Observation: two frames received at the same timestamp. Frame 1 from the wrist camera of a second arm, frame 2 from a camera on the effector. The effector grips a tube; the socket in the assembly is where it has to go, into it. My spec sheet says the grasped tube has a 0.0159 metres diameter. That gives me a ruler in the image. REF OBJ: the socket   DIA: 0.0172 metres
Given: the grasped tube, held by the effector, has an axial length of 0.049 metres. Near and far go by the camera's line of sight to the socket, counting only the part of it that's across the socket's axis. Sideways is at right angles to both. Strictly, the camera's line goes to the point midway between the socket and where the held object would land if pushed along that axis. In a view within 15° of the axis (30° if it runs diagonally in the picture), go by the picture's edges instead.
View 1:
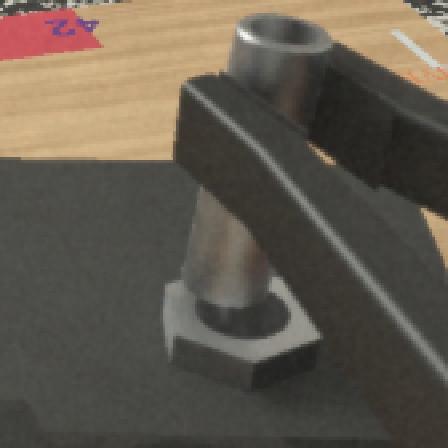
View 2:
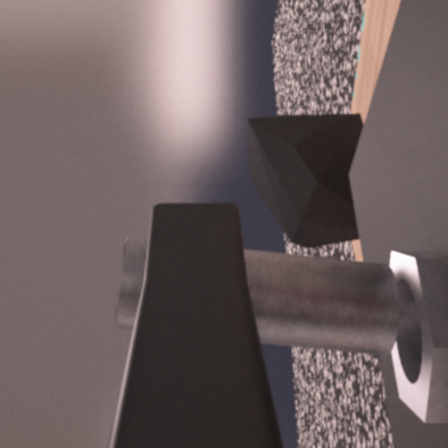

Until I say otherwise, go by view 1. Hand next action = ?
Tilt the tube's tail end 4° left and 5° closer to the camera, pivoting on its tip. Move the tube 3.7 mm right and 4.1 mm closer to the camera. Then slide it straight in.

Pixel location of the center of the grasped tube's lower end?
(224, 283)

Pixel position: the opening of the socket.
(242, 310)

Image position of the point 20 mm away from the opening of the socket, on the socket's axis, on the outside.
(257, 217)

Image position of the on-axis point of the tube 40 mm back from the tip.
(272, 81)

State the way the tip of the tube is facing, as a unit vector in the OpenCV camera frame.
[-0.09, 0.83, 0.55]

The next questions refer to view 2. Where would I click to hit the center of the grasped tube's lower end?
(385, 309)

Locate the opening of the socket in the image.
(406, 330)

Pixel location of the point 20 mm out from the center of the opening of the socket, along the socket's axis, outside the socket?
(293, 330)

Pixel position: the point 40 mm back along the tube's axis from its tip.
(169, 286)

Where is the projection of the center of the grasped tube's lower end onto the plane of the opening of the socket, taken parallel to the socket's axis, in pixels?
(398, 309)

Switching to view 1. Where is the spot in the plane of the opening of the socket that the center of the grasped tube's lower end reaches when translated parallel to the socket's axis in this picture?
(223, 294)
